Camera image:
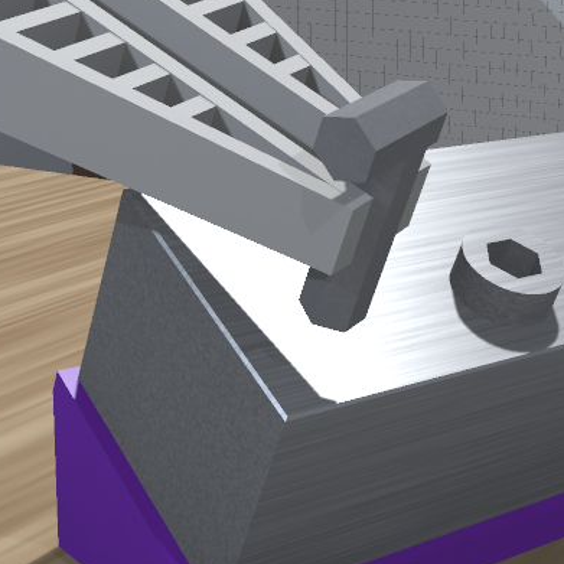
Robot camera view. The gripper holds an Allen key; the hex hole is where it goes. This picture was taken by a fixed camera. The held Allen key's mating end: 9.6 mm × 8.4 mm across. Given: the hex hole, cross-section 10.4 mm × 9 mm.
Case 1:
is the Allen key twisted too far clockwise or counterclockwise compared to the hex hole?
counterclockwise
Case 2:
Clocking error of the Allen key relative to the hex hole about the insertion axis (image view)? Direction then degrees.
CCW 21 deg
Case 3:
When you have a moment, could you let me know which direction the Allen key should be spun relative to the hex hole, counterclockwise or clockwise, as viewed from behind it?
Clockwise
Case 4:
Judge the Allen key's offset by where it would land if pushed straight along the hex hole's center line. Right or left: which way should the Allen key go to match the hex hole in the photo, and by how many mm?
Right, 22.8 mm
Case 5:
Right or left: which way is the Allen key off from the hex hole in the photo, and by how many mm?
Left, 22.8 mm
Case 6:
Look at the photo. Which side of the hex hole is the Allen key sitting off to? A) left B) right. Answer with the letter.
A
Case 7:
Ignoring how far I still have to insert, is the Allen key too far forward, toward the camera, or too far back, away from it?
It's too far forward.
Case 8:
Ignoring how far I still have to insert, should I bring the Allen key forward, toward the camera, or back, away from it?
I should bring it back.
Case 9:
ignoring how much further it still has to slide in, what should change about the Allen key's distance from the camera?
make it farther
